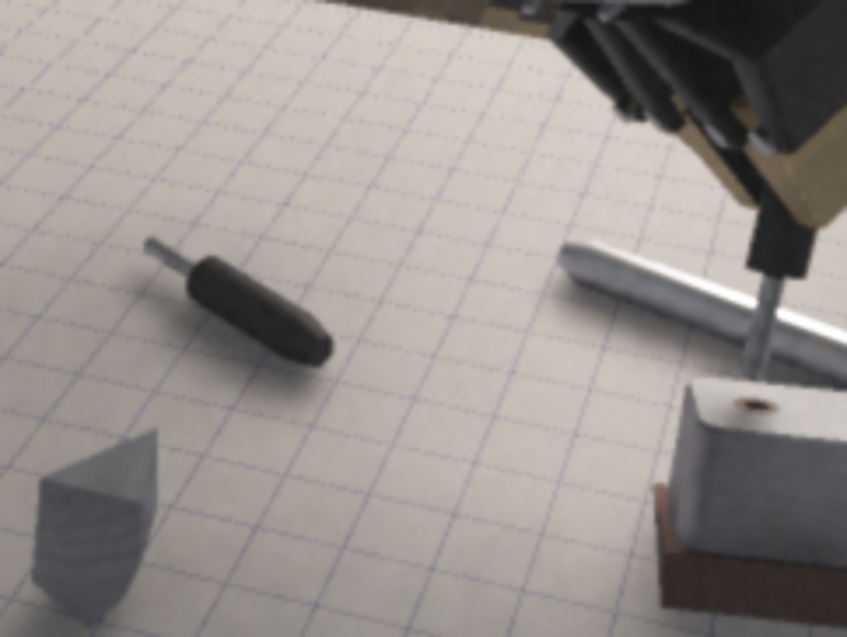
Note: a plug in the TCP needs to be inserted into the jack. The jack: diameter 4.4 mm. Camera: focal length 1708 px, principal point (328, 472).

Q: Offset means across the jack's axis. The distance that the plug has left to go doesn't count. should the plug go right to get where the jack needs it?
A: yes
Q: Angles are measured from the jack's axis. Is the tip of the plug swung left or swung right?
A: It's swung left.
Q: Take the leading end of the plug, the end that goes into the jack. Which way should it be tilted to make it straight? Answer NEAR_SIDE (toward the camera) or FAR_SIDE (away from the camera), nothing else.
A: FAR_SIDE
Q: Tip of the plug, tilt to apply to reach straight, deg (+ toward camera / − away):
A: -11°
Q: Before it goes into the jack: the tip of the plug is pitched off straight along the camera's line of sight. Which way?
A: Toward the lens
